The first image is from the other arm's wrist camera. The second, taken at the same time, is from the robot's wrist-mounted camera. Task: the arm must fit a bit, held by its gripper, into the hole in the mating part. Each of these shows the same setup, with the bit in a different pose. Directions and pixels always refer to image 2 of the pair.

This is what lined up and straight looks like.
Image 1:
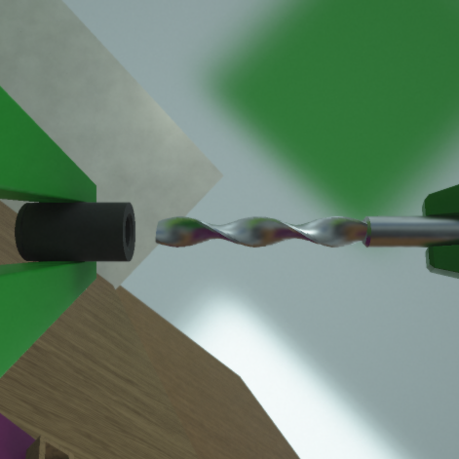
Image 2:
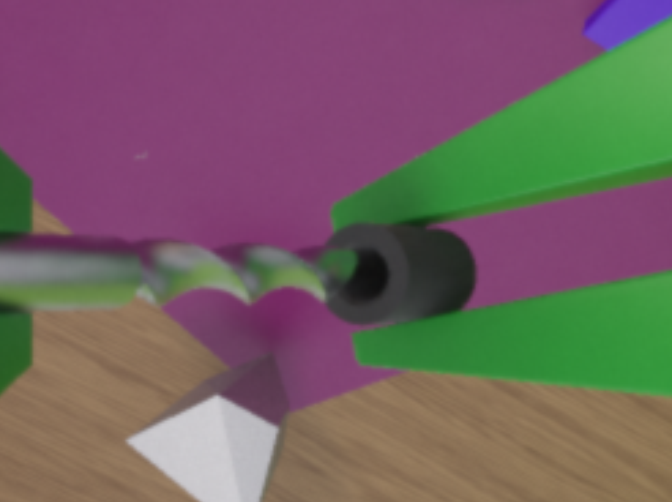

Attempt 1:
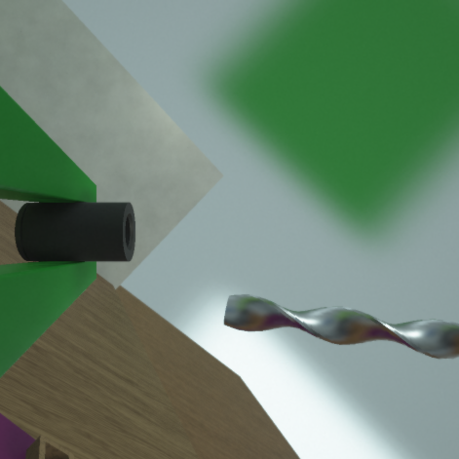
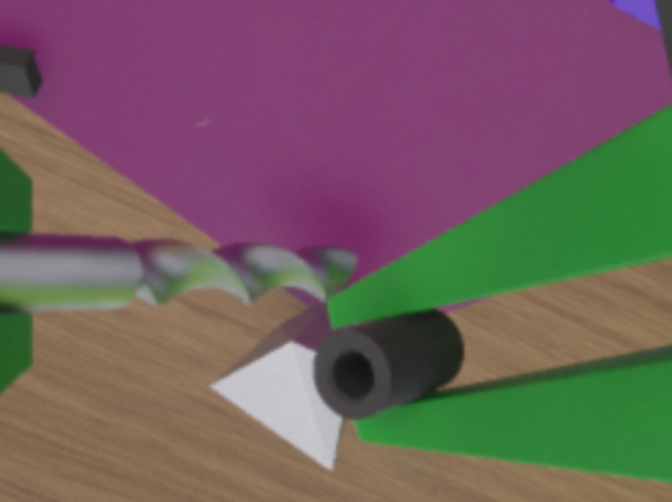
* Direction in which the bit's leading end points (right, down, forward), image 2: [0.45, 0.00, 0.89]
